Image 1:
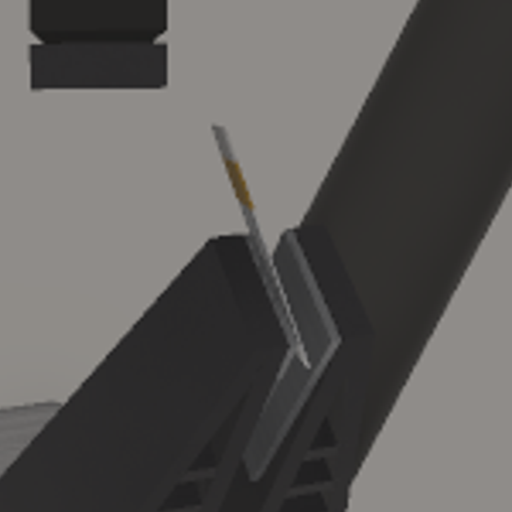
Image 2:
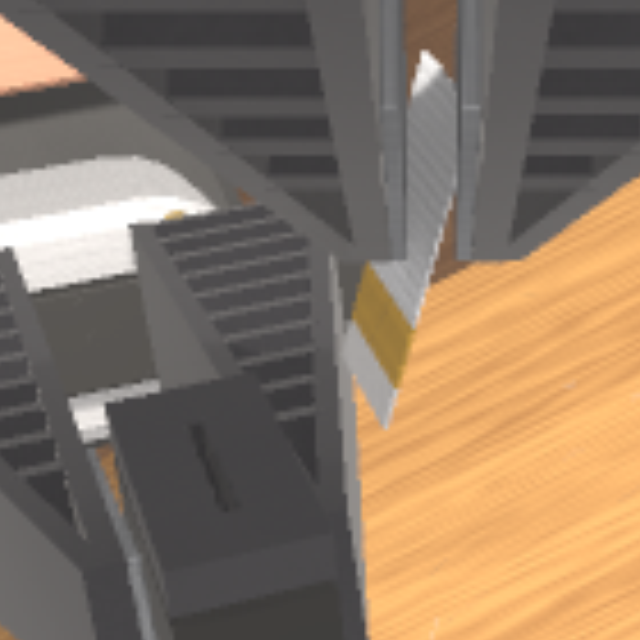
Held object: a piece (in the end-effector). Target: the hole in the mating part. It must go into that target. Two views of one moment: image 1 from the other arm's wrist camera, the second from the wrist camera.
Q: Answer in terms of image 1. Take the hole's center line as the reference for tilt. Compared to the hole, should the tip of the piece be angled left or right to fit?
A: Right.
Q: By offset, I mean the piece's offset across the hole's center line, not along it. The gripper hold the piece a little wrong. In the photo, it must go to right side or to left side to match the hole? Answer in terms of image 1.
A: Left side
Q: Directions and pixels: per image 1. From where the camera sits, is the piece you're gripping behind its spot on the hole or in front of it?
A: Behind
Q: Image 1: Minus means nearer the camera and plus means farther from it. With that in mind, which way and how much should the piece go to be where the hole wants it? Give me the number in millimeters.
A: -2.5 mm
